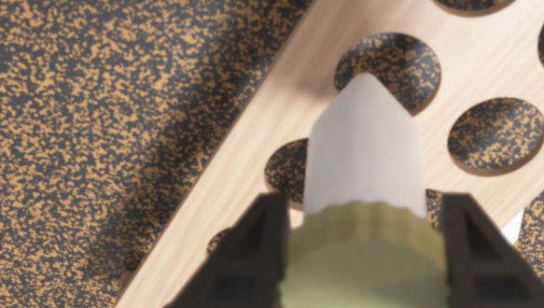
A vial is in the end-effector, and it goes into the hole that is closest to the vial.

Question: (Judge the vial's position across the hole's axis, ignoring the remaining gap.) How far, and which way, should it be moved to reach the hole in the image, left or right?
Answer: 4.8 mm right

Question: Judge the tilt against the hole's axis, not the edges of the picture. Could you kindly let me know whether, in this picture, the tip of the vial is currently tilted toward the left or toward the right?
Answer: The tip is tilted toward the right.

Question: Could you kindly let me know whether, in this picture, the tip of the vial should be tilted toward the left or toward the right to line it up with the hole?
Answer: The tip should be tilted toward the left.

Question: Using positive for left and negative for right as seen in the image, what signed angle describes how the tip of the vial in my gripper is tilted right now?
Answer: -5°

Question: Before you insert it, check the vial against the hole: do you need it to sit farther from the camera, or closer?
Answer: Farther
